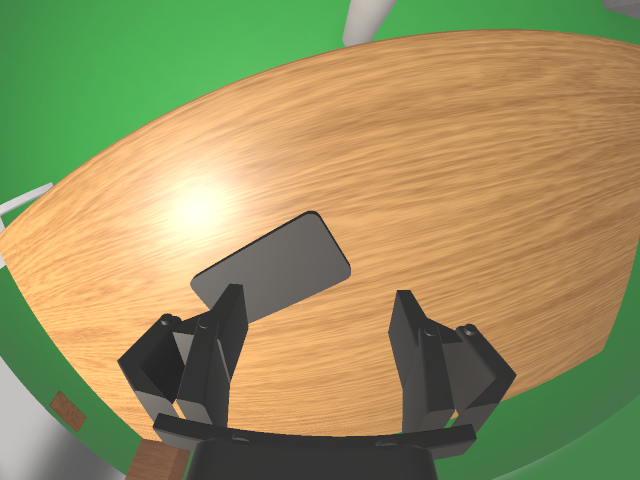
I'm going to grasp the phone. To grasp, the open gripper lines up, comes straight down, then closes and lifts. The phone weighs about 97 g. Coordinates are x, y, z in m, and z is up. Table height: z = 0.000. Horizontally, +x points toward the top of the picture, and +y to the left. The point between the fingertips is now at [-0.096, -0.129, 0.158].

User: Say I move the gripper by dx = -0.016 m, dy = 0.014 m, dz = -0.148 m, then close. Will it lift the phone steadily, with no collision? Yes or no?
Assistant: No
